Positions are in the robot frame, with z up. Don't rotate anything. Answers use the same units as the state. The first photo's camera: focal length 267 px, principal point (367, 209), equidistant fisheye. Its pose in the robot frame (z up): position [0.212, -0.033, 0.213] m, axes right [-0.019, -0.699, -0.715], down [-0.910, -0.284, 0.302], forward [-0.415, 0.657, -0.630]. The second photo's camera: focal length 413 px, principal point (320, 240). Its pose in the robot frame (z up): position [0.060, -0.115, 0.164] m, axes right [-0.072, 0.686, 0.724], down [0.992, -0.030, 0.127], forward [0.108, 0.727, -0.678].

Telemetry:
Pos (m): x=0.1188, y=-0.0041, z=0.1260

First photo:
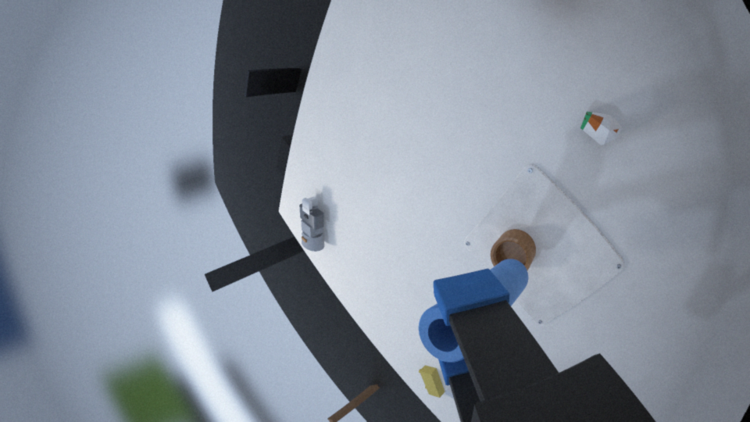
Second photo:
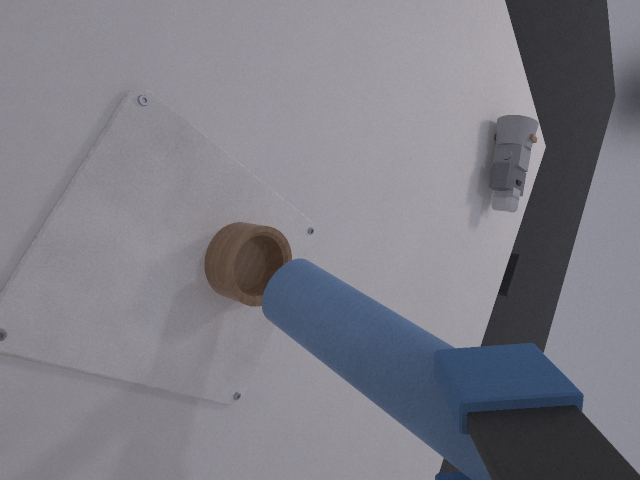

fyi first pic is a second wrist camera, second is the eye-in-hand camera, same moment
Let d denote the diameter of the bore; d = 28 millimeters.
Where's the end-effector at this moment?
x=0.1188, y=-0.0041, z=0.1260
